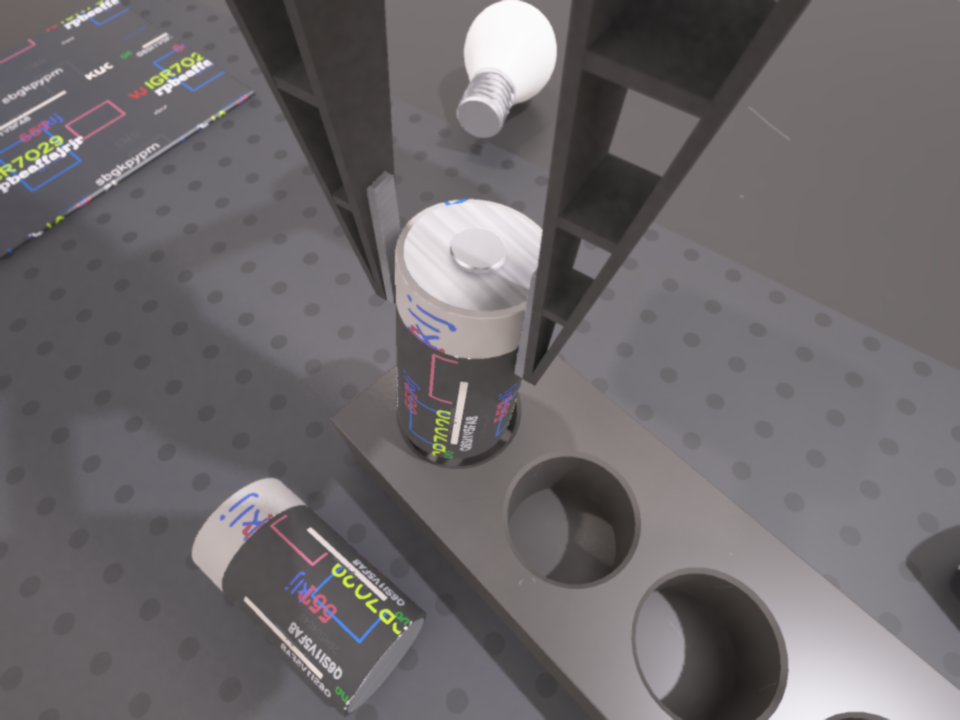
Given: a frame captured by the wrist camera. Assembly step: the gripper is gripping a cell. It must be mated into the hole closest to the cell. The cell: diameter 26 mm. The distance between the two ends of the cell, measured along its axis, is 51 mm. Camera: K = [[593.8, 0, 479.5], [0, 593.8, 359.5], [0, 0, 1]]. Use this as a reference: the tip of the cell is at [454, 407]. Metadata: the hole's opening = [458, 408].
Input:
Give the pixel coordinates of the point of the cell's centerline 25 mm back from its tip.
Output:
[463, 343]
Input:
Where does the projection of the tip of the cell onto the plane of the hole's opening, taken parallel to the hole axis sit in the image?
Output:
[455, 415]
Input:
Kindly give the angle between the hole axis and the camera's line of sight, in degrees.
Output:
24.4
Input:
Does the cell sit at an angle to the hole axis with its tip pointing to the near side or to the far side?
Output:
near side
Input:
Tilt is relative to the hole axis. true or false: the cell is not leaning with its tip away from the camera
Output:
true
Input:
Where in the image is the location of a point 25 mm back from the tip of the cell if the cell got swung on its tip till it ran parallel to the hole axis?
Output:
[445, 353]
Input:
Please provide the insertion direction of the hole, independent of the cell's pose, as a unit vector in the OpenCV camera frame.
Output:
[0.03, 0.48, 0.88]
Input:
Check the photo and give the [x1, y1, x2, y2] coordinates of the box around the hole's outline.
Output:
[401, 358, 516, 464]
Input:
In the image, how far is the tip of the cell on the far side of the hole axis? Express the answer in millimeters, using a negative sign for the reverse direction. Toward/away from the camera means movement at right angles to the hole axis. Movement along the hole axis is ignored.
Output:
-1
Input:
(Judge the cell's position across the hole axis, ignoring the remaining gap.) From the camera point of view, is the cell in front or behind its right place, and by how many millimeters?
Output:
In front, 1 mm
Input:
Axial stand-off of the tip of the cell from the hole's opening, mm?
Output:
5 mm
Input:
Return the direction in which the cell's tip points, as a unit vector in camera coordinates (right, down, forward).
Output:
[-0.11, 0.56, 0.82]
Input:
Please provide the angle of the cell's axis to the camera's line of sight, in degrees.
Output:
29.7
